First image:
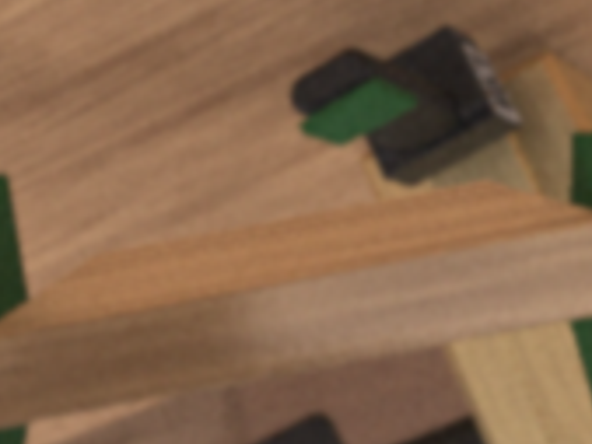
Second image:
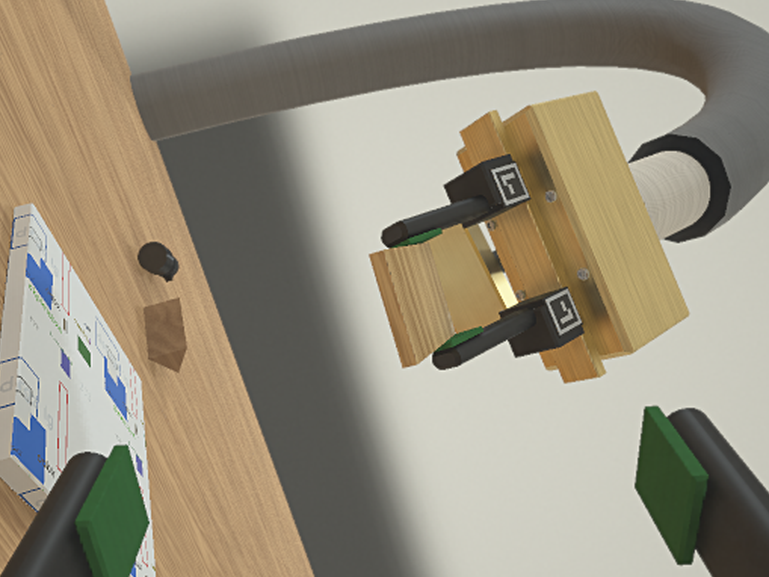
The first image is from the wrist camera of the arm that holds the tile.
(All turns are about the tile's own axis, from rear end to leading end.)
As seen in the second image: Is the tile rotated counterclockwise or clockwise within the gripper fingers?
clockwise
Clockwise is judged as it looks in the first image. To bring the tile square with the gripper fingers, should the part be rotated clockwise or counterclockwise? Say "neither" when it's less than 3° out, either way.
clockwise
